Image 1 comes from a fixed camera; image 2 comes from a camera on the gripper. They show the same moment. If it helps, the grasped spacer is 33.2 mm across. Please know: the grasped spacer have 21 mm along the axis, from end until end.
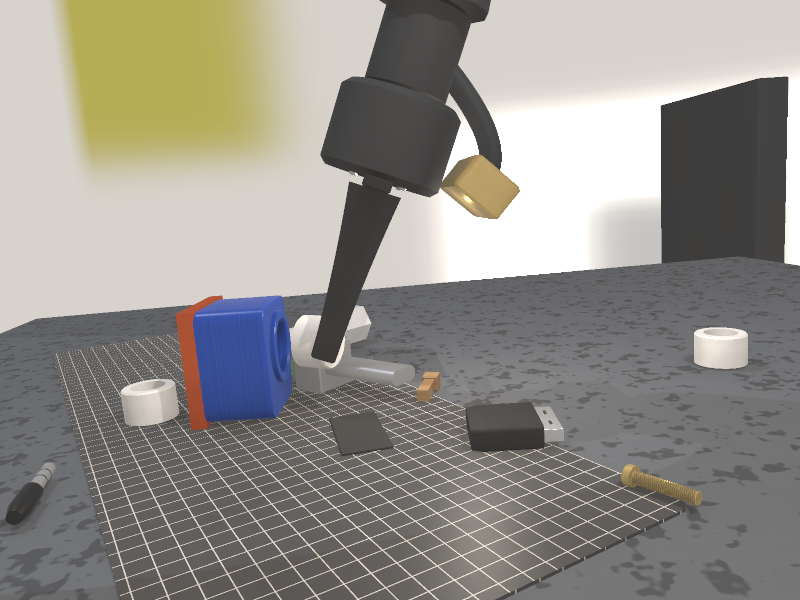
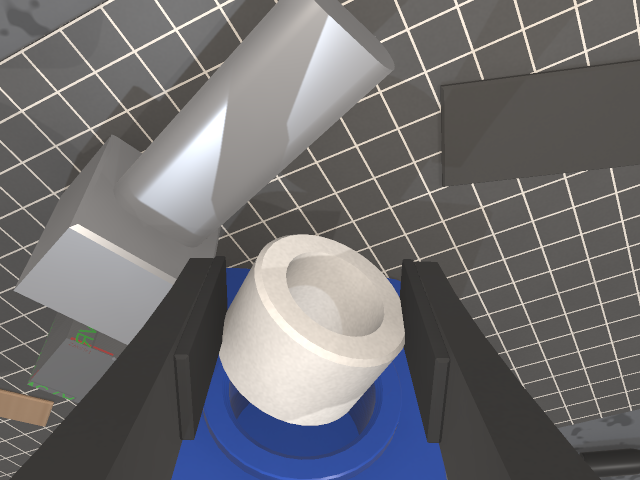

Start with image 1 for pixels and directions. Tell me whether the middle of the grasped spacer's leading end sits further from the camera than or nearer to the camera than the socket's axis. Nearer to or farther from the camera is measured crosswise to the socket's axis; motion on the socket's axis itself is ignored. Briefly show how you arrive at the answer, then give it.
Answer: Image 1: leading end at [304, 340], socket at [283, 345]
Image 2: leading end at [291, 355], socket at [303, 383]
Let g be the gap along the axis, d the offset away from image 1's camera, and s the offset downward in image 1
s ≈ -2.5 mm
In image 1 it looks 13.5 mm out along the axis: 0.98 g + 0.22 d = 13.5
In image 2 it looks -3.3 mm across the axis (right is positive): -0.99 d + 0.14 s = -3.3
Solving: g = 13.1 mm, d = 3.0 mm
=> further

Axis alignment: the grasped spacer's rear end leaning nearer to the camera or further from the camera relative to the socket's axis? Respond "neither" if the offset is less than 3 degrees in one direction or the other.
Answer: nearer

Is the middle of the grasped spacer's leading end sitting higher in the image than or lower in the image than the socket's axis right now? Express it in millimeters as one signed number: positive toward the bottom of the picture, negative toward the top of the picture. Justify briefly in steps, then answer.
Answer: Leading end at [304, 340], socket at [283, 345]
Gap along the axis ≈ 13.1 mm
Pushed straight in, it lands at [284, 341]
Its miss has a component of 3.9 px toward the top of the picture
Scale that way ≈ 1.56 px/mm
Offset = 3.9 / 1.56 = 2.5 mm
=> -2.5
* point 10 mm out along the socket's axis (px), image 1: [299, 344]
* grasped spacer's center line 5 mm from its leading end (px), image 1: [311, 341]
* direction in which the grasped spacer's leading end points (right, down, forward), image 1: [-0.92, -0.05, 0.38]
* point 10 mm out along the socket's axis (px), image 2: [306, 357]
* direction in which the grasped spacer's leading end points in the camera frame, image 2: [-0.45, 0.69, 0.57]
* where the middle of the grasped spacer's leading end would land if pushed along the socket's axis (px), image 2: [288, 389]
